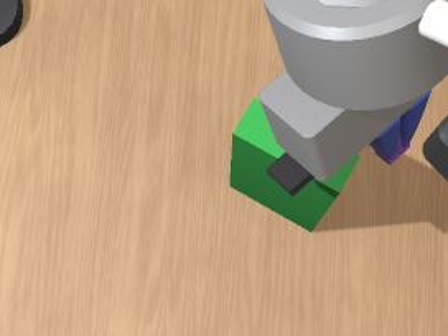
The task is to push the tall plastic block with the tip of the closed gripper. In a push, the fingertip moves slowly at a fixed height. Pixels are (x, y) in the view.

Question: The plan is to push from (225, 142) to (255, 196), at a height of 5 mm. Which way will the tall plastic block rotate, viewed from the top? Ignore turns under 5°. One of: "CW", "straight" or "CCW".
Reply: CCW
